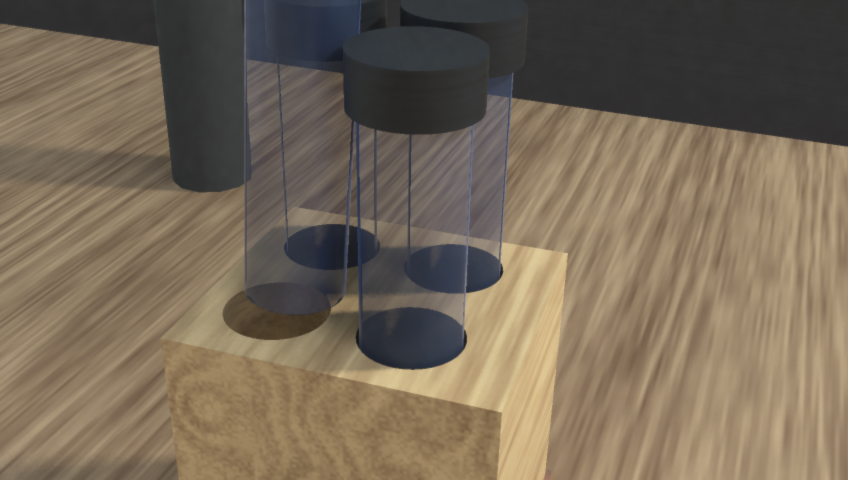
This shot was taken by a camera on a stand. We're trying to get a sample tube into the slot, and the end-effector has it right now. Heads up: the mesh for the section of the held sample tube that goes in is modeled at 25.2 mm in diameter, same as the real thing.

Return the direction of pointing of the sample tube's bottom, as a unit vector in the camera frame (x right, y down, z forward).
[-0.08, 0.89, 0.45]
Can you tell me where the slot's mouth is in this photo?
(277, 309)
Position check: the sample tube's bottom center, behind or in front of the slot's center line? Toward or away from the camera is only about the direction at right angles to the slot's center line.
behind
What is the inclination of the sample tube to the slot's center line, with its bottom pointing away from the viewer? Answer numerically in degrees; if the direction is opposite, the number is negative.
-1
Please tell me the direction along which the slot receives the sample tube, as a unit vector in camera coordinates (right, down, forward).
[-0.02, 0.88, 0.48]
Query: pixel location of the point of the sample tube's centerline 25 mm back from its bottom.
(297, 201)
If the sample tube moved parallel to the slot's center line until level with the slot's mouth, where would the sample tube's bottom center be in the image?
(295, 304)
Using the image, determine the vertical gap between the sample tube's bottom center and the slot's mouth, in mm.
4
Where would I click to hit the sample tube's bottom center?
(295, 292)
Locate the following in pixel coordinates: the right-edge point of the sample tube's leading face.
(340, 291)
